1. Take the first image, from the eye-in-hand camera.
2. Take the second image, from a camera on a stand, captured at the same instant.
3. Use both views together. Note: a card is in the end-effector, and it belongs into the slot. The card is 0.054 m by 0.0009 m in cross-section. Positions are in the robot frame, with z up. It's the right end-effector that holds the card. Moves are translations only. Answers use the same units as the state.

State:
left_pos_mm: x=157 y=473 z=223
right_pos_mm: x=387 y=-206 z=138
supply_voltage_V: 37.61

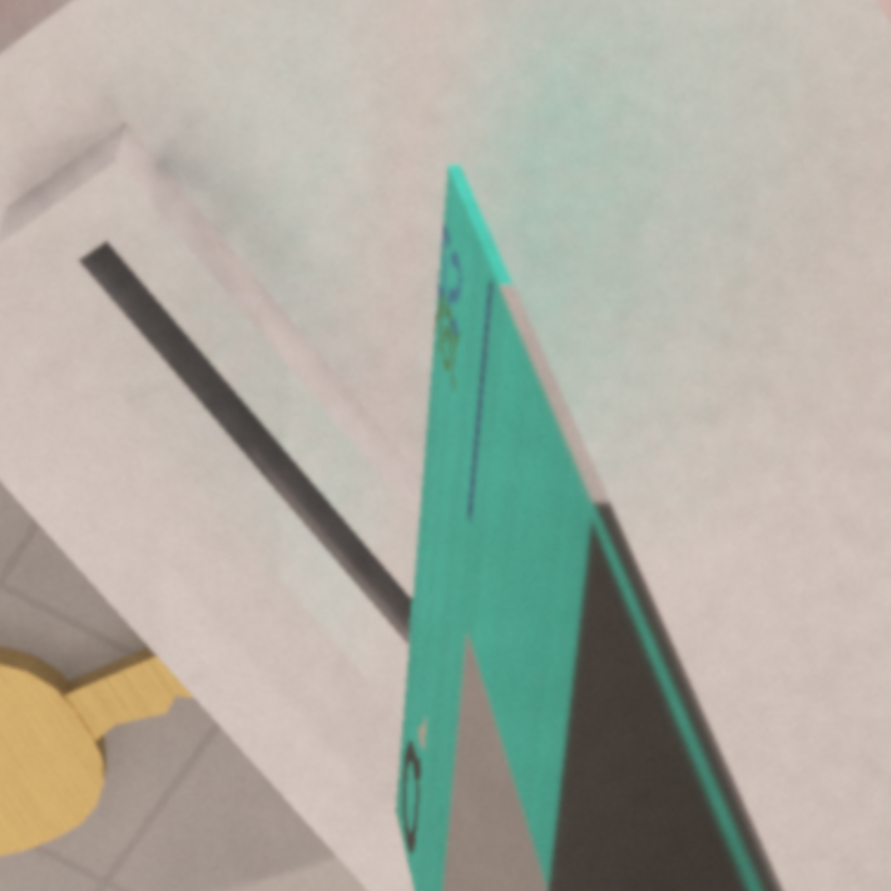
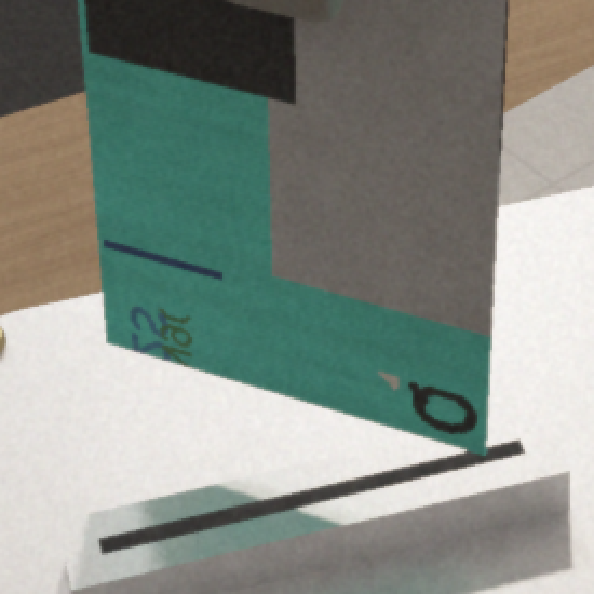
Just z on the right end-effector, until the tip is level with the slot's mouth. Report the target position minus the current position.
x=0 y=0 z=-8
